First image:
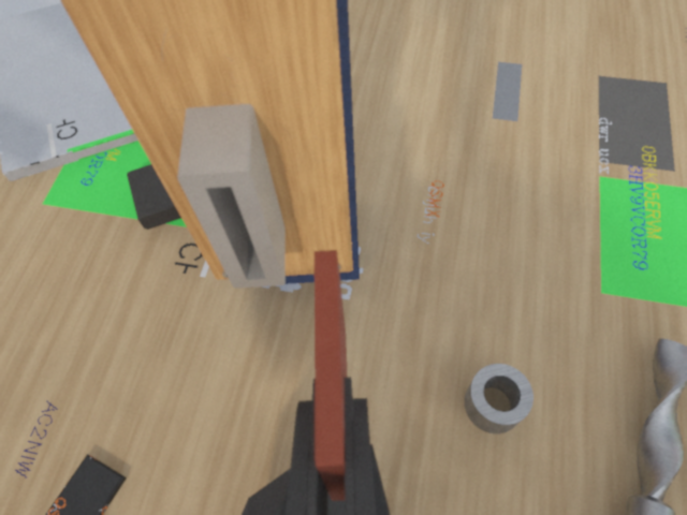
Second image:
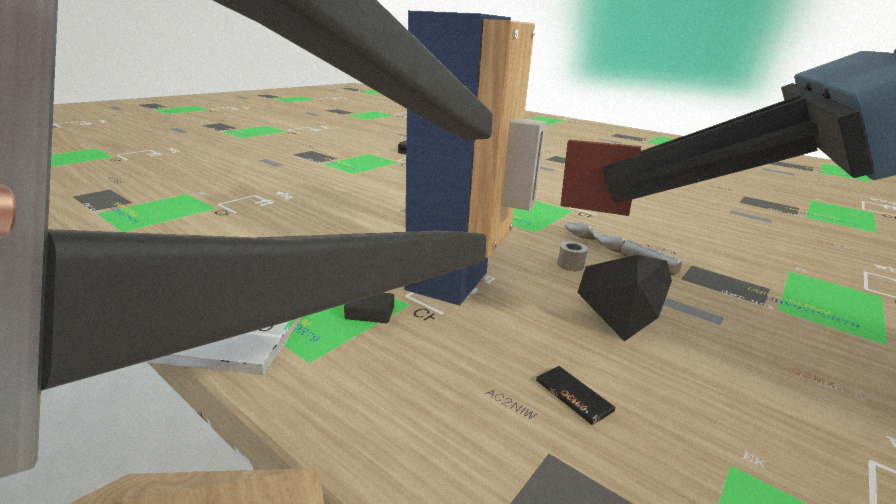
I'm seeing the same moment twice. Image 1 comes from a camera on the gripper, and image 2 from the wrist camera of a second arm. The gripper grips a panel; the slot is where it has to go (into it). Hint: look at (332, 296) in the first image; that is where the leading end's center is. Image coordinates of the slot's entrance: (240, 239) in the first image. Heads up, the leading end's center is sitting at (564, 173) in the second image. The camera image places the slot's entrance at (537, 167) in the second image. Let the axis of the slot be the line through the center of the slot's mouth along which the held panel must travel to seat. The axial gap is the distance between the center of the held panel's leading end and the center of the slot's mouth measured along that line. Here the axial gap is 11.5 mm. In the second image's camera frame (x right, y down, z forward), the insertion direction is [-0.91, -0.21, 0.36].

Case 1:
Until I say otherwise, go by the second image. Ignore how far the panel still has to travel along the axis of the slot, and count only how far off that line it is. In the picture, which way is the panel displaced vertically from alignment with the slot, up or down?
Down
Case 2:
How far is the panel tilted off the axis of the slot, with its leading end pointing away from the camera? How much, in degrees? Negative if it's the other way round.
1
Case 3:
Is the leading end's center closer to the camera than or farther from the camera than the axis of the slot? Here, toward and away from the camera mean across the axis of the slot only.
Farther
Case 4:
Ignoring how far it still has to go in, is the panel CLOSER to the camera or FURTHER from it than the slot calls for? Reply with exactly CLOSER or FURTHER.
FURTHER
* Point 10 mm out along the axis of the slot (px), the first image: (237, 282)
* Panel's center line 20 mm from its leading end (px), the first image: (334, 390)
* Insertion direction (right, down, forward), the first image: [-0.04, -0.88, 0.48]
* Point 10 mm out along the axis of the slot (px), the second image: (556, 170)
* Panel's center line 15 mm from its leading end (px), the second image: (592, 176)
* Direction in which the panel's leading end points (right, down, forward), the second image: [-0.91, -0.18, 0.38]
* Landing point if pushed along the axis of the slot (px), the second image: (544, 170)
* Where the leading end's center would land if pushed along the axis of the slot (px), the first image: (330, 248)
